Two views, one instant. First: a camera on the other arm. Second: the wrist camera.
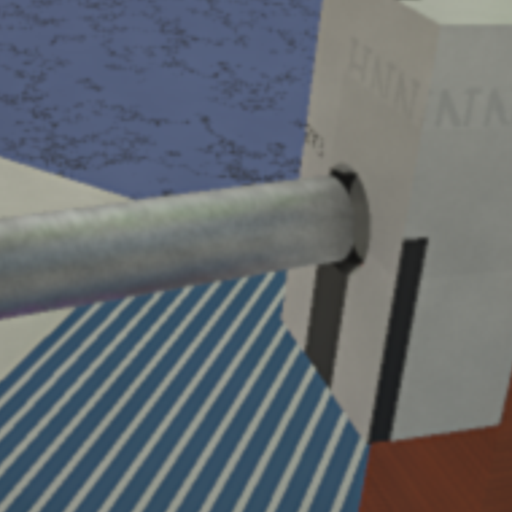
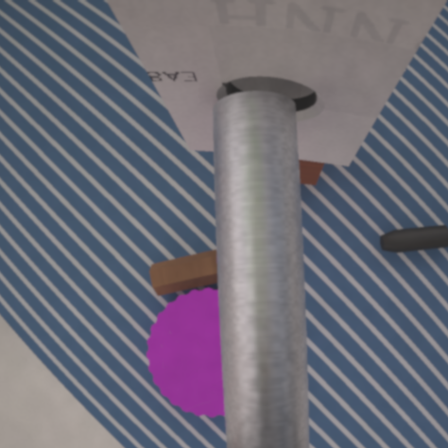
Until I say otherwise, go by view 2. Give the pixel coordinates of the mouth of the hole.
(270, 101)

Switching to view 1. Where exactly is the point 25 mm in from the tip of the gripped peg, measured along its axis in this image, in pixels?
(195, 239)

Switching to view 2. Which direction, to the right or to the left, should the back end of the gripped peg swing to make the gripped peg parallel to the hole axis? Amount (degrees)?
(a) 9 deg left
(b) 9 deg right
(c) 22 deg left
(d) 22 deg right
a

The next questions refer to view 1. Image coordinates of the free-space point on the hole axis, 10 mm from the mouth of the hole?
(288, 223)

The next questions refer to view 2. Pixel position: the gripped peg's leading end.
(254, 108)

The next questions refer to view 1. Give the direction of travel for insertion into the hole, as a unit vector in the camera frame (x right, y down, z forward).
[0.94, -0.04, 0.34]

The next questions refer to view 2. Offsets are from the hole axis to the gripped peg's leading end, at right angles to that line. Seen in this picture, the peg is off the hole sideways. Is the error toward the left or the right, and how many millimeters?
Toward the left, 3 mm

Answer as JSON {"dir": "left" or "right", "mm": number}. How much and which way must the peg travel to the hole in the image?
{"dir": "right", "mm": 3}

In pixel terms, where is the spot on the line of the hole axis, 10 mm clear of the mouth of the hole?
(263, 153)

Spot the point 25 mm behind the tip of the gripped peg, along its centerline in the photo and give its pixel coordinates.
(259, 247)

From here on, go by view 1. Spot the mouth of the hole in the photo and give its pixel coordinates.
(344, 219)

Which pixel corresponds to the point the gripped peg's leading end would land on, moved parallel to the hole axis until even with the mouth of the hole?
(337, 217)

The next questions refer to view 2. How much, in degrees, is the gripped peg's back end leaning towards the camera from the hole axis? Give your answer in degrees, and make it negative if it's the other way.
1

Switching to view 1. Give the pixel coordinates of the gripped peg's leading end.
(330, 218)

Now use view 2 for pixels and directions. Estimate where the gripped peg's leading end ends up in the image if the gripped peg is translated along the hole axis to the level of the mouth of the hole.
(255, 102)

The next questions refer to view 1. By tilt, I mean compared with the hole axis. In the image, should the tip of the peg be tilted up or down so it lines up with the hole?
down

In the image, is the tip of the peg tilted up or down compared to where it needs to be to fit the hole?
up
